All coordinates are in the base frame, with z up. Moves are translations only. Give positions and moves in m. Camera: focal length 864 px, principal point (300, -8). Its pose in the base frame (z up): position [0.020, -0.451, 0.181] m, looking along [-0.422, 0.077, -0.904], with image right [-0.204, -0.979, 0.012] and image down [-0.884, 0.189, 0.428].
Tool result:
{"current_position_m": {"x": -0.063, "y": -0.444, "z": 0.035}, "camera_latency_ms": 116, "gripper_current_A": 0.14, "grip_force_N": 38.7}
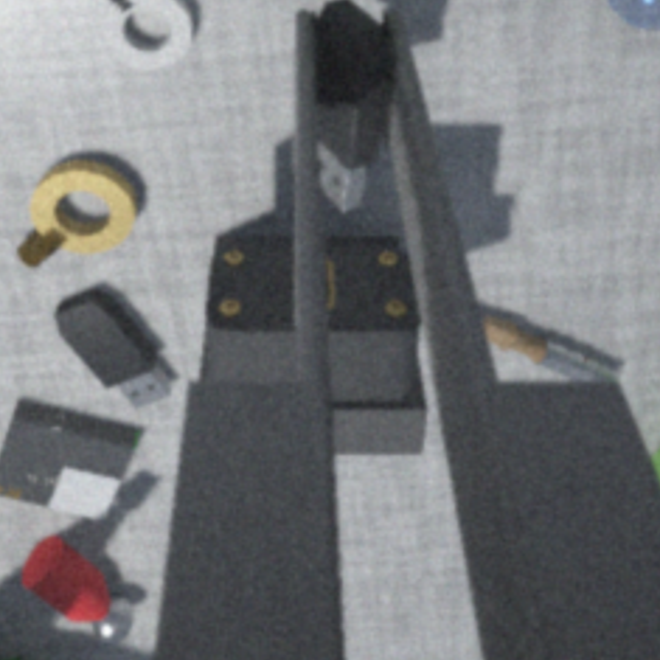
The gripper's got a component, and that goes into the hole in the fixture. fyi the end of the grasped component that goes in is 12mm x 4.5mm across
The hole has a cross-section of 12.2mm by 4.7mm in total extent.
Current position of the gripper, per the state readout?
{"x": -0.063, "y": -0.444, "z": 0.035}

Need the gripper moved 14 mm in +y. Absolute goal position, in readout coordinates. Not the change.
{"x": -0.063, "y": -0.430, "z": 0.035}

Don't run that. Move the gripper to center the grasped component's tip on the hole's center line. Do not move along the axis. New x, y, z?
{"x": -0.062, "y": -0.441, "z": 0.035}
